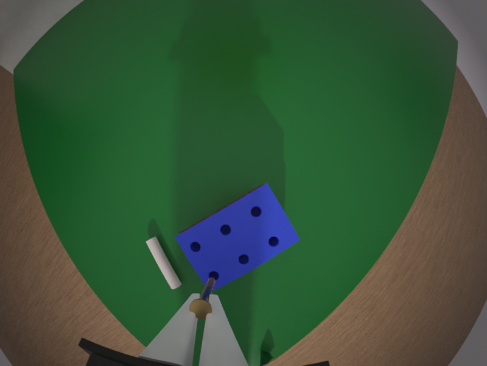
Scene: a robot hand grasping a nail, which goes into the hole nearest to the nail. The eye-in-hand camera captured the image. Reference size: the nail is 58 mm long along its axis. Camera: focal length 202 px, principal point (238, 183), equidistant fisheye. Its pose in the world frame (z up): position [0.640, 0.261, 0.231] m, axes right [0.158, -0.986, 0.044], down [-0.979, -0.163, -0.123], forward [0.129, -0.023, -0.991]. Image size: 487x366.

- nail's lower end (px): (213, 277)
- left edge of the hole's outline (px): (208, 275)
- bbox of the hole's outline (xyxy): [208, 271, 218, 280]
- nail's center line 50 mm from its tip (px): (202, 303)
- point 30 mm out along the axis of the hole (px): (210, 289)
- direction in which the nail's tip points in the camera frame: [0.00, 0.13, 0.99]
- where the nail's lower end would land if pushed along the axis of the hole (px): (213, 276)
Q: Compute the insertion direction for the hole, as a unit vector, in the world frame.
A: [0.00, 0.00, -1.00]
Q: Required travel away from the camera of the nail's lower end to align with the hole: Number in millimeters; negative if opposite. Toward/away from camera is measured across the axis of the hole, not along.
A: -0.1
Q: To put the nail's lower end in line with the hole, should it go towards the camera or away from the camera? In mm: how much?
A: towards, 0.1 mm
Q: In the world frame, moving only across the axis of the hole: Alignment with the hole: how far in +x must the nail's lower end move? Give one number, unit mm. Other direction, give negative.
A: 0.1
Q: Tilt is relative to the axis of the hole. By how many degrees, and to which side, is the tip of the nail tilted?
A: 3° to the right
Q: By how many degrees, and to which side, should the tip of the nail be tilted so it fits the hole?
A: 3° to the left
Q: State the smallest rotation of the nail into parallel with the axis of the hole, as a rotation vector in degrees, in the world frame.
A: [3, 0, 0]
